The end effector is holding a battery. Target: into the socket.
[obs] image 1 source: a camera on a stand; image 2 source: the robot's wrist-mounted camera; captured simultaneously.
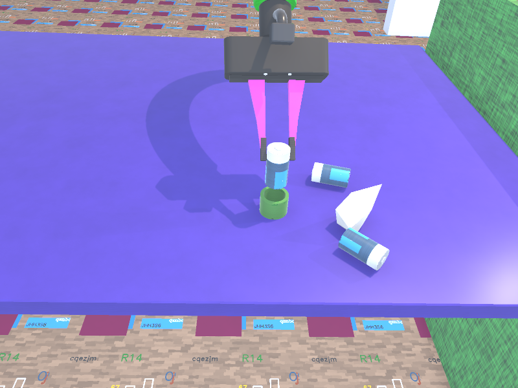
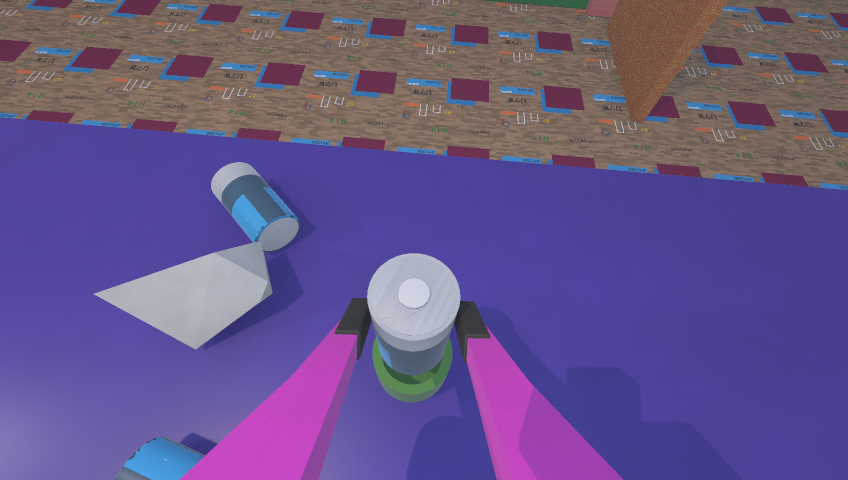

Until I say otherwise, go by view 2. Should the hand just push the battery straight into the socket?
Yes. It's lined up and straight, so push it straight in.
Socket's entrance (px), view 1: (274, 194)
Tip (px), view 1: (275, 182)
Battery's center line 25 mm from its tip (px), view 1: (277, 169)
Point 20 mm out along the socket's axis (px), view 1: (275, 184)
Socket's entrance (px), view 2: (412, 351)
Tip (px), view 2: (412, 340)
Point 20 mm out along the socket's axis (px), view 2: (413, 341)
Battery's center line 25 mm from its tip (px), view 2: (412, 325)
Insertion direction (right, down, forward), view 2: [-0.04, 0.49, 0.87]
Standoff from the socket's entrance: 22.7 mm
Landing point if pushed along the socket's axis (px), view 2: (411, 351)
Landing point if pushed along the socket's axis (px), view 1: (274, 194)
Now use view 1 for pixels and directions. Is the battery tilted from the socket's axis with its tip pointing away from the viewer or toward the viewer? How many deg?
0 degrees
